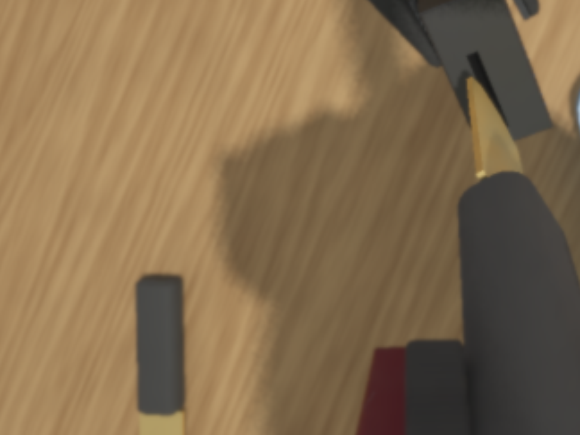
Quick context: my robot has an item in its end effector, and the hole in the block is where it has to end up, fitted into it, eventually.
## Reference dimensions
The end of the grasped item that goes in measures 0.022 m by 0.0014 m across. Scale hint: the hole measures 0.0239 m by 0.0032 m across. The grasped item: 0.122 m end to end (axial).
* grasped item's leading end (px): (490, 103)
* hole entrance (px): (488, 91)
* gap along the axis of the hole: 7.1 mm
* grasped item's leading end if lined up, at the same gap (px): (491, 104)
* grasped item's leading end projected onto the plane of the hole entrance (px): (487, 90)
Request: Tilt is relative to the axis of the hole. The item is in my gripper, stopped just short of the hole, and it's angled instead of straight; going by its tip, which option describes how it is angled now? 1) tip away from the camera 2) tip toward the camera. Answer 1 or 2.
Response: 1
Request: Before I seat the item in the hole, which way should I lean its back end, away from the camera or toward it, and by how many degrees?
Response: Away from the camera, by 8 degrees.
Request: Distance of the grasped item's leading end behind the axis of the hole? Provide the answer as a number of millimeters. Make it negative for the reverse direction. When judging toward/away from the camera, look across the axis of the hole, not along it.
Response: -0.5
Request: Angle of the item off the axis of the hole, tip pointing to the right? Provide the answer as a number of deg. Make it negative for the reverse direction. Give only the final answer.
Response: +1
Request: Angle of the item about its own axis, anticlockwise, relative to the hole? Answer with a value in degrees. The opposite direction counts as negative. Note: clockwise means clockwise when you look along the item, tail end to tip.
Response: +9
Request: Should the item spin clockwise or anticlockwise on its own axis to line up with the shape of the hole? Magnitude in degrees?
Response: clockwise, 9 degrees
